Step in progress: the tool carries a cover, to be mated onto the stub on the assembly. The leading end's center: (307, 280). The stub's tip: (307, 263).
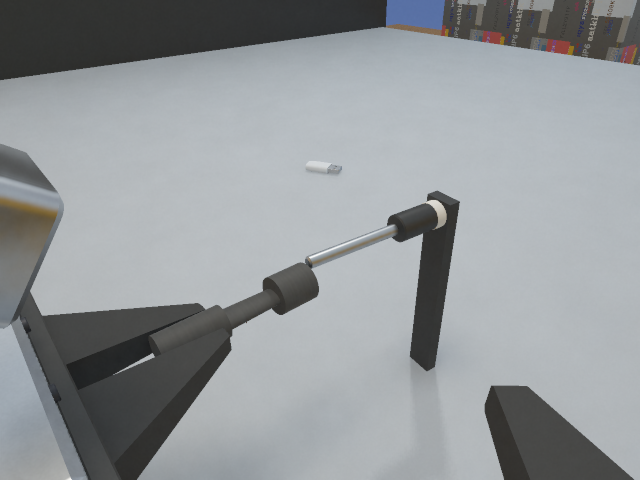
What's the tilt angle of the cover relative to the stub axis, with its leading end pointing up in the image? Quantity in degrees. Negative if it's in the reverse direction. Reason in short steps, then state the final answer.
Leading end at (307, 280)
50 mm back along its center line: (195, 334)
If it were straight, that would be at (189, 327)
The difference has a component of 8.2 px down in the image
At about 2.81 px/mm, that's 8.2 / 2.81 = 2.9 mm
Its back end leans asin(2.9 / 50) = 3° that way, so its leading end points up in the image
So: 3
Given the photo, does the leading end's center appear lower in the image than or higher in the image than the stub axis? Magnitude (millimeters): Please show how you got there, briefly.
Leading end at (307, 280), stub at (307, 263)
Gap along the axis ≈ 0.9 mm
Pushed straight on, it lands at (309, 279)
Its miss has a component of 15.6 px down in the image
Scale that way ≈ 2.46 px/mm
Offset = 15.6 / 2.46 = 6.3 mm
So: 6.3 mm lower
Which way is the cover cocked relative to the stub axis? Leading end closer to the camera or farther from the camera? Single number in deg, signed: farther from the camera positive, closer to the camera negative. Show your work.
If it were straight, the cover would be seen about 66° from end-on
It's seen about 61° from end-on
Its back end leans 66 - 61 = 5° closer to the camera, so its leading end points farther from the camera
So: 5
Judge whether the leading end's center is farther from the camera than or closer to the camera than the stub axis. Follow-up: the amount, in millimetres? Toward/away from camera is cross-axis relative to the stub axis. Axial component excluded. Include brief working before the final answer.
Leading end at (307, 280), stub at (307, 263)
Gap along the axis ≈ 0.9 mm
Pushed straight on, it lands at (309, 279)
Its miss has a component of 4.4 px farther from the camera
Scale that way ≈ 1.03 px/mm
Offset = 4.4 / 1.03 = 4.3 mm
So: 4.3 mm farther
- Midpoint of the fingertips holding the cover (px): (216, 324)
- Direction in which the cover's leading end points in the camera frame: [0.77, -0.34, 0.54]
